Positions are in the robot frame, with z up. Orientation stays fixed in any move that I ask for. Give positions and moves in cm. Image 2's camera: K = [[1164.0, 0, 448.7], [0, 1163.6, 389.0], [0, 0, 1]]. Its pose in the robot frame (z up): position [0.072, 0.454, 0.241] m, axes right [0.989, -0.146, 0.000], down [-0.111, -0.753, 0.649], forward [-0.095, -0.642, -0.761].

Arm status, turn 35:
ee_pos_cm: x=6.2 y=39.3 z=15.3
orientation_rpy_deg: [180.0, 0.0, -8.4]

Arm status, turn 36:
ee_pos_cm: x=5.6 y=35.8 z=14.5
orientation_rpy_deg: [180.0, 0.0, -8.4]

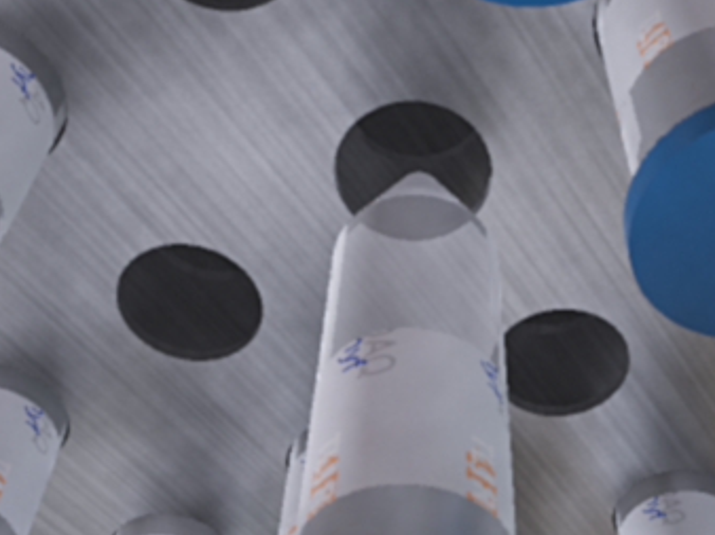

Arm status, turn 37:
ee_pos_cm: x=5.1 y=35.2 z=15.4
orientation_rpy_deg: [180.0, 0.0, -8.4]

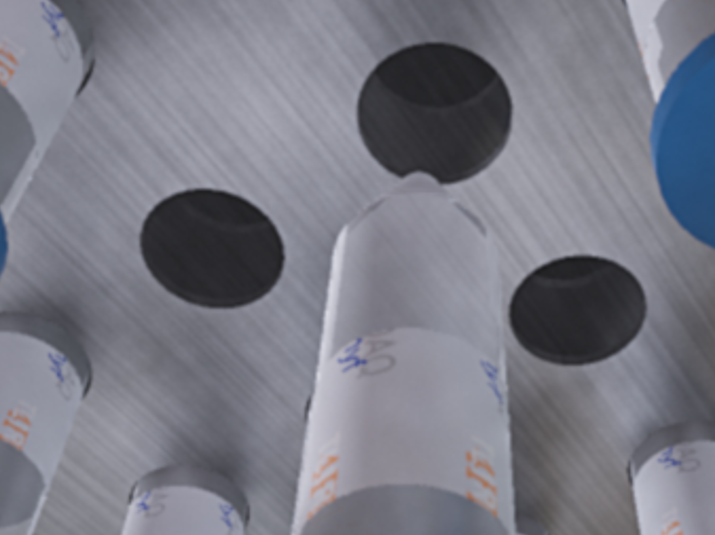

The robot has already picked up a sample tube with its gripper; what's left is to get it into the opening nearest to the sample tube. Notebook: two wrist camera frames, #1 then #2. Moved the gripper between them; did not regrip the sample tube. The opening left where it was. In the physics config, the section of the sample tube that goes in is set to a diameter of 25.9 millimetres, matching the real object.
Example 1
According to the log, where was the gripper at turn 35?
x=6.2 y=39.3 z=15.3
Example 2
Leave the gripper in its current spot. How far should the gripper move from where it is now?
x=0.0 y=0.0 z=0.0
